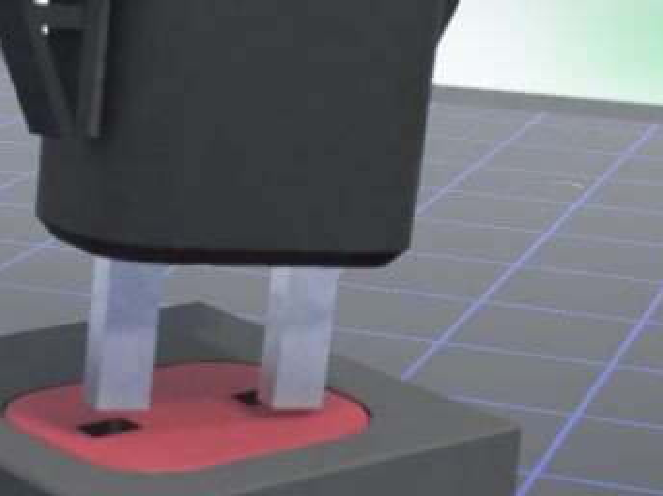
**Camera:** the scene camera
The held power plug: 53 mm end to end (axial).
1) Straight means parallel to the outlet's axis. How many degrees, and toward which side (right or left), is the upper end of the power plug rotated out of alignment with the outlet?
3° to the right

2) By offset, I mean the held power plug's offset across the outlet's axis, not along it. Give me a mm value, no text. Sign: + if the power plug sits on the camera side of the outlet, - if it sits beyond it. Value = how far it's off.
4.8

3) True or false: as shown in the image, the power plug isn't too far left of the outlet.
True

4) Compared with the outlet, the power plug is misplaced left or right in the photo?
Right

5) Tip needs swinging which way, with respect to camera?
Away from the camera.

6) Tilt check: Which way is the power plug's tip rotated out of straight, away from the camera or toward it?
The tip is rotated 6° toward the camera.

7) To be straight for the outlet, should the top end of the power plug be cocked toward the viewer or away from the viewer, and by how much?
Toward the viewer, 6°
